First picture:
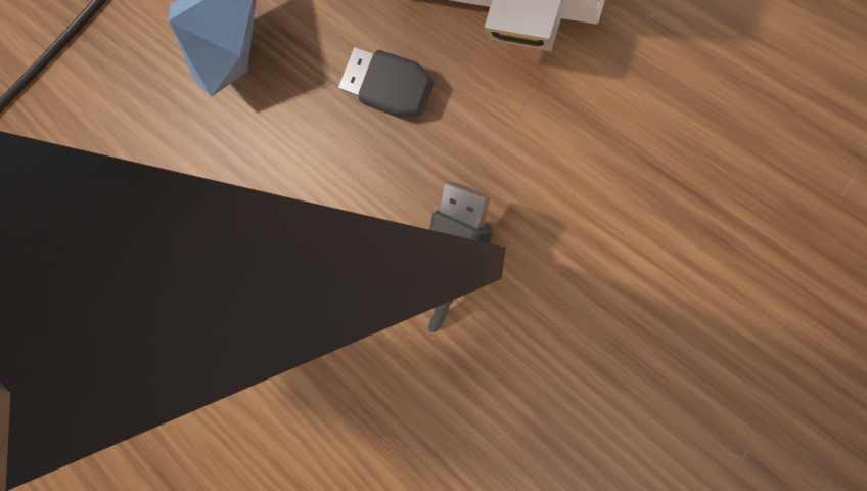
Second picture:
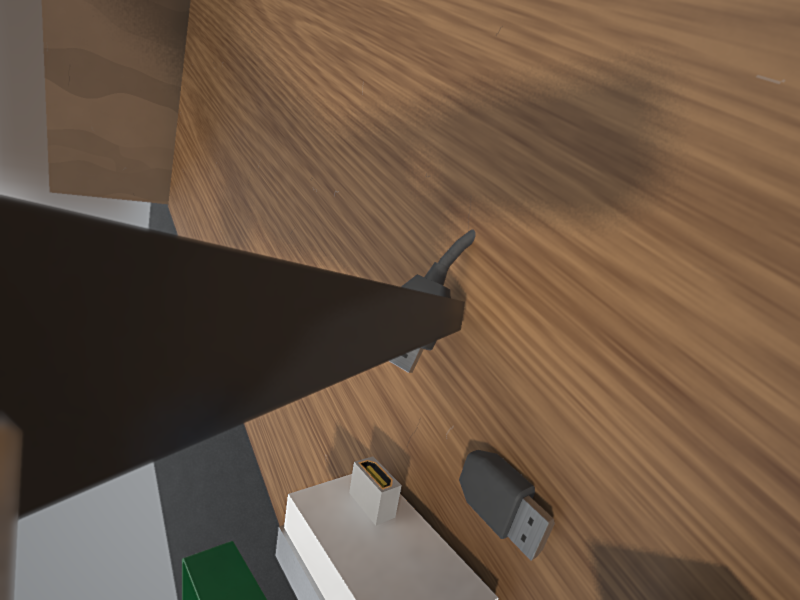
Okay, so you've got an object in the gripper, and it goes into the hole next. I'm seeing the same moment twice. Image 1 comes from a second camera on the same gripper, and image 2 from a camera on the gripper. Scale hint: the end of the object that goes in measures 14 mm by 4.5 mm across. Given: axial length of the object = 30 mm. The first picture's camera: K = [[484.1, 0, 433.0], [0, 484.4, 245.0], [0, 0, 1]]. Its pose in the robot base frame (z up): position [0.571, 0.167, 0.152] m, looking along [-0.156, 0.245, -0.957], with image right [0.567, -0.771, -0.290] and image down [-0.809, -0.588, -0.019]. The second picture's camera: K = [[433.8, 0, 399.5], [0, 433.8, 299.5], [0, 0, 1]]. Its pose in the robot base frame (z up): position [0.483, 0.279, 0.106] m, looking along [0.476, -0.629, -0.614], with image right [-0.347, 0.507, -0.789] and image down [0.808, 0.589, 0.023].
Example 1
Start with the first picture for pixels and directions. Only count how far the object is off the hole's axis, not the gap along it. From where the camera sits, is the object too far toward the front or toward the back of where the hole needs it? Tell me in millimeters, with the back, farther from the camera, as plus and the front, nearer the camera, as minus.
-1 mm

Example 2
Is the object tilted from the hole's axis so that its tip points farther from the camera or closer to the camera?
Closer

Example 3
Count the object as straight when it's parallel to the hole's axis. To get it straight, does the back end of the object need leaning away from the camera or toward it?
Toward the camera

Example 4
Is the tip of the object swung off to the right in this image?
No.

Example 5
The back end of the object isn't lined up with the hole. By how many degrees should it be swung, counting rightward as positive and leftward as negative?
-4°

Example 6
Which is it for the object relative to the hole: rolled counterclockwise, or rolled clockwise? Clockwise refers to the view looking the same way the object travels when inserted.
Counterclockwise
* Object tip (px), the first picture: (469, 189)
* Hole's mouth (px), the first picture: (517, 39)
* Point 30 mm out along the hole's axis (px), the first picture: (486, 145)
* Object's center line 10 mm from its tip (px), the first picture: (462, 222)
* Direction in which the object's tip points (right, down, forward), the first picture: [0.18, -0.90, -0.39]
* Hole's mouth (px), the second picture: (377, 473)
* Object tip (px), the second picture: (394, 363)
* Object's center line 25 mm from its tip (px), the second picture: (427, 294)
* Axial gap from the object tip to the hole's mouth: 43 mm
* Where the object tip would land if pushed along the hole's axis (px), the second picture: (375, 475)
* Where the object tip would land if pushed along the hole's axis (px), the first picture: (515, 37)
